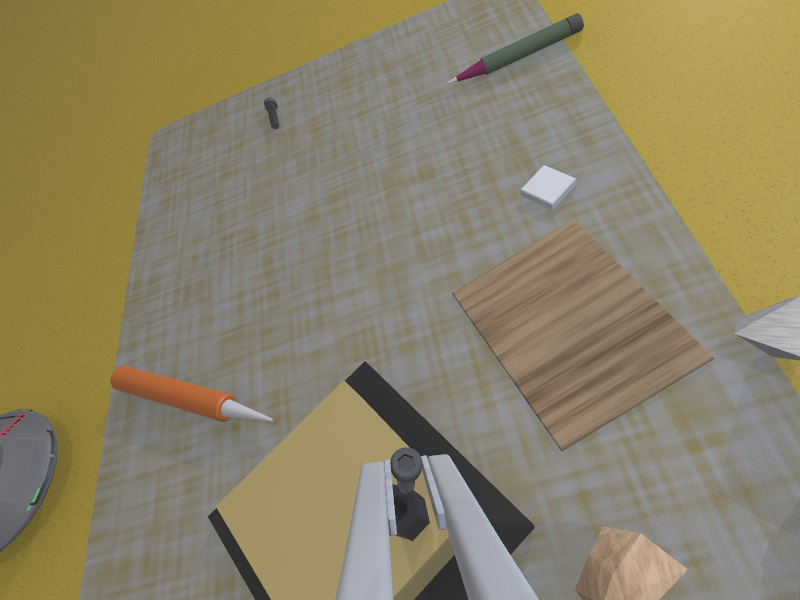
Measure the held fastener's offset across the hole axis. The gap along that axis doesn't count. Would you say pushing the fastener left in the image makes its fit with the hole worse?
No
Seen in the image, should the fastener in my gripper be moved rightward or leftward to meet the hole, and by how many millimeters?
Leftward, 4.8 mm
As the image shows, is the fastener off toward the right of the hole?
Yes
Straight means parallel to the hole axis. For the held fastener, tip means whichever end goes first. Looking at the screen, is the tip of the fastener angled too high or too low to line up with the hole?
Too high
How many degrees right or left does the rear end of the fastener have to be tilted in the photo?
18° left.
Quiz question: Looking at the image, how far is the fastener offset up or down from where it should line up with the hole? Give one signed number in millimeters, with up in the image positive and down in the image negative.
+6.7 mm
